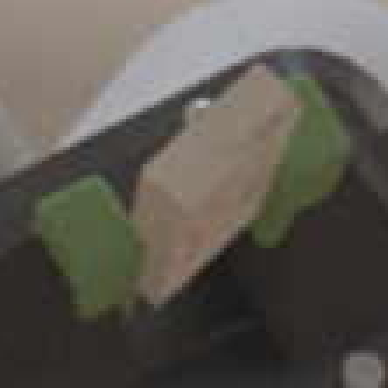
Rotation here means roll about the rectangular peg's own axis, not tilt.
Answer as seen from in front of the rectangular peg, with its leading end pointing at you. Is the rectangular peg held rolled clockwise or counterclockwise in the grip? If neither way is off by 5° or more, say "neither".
counterclockwise
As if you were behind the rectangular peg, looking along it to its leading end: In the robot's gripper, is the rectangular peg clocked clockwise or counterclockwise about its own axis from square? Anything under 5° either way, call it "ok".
clockwise
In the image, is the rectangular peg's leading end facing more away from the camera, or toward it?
toward
